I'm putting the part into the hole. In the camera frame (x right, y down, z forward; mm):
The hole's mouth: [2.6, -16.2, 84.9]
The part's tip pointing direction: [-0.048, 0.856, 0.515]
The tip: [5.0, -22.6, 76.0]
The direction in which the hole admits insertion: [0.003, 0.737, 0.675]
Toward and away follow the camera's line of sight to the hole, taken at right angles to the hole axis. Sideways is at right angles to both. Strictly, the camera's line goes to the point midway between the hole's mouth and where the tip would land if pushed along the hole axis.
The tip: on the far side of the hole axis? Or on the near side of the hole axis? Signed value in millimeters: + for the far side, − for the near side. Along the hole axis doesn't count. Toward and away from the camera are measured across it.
-2.1
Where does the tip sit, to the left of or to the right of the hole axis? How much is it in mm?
2.6 mm right
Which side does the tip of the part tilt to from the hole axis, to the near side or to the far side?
Near side
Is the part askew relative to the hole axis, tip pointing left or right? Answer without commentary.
Left
